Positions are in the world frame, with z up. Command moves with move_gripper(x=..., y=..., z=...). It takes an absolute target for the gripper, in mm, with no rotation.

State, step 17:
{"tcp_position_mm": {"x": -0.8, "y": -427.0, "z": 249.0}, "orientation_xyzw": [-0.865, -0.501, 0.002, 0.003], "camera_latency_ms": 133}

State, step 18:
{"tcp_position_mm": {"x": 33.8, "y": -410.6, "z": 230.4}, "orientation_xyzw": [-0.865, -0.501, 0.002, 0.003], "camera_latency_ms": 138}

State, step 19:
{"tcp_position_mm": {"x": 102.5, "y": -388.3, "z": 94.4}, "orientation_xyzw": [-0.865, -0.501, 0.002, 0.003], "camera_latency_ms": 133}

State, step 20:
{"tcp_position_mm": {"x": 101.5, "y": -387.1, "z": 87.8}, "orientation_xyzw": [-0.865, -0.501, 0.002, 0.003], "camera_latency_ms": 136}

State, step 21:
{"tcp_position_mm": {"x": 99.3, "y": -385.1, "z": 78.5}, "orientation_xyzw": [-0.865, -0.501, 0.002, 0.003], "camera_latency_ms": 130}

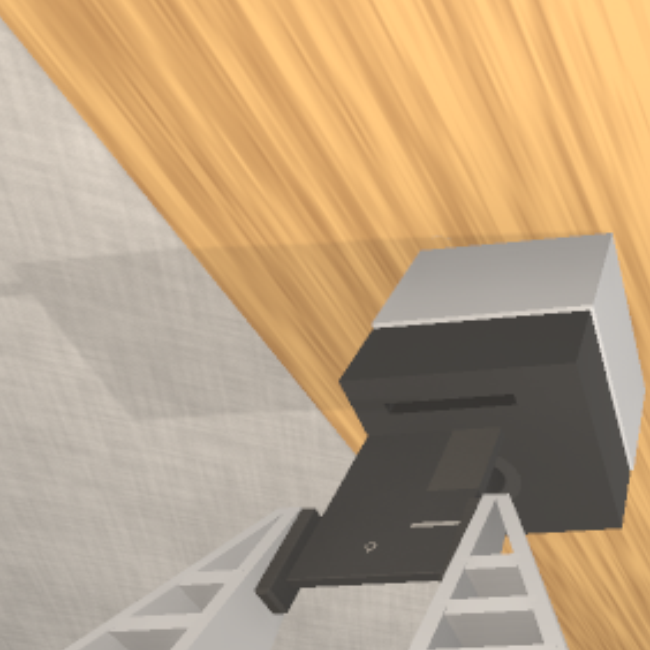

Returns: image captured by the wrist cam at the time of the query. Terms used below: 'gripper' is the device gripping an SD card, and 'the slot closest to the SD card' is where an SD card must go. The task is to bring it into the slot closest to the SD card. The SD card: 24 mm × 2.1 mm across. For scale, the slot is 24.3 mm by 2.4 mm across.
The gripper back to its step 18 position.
move_gripper(x=33.8, y=-410.6, z=230.4)

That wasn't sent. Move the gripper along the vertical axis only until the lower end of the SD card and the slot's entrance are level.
move_gripper(x=99.3, y=-385.1, z=69.6)
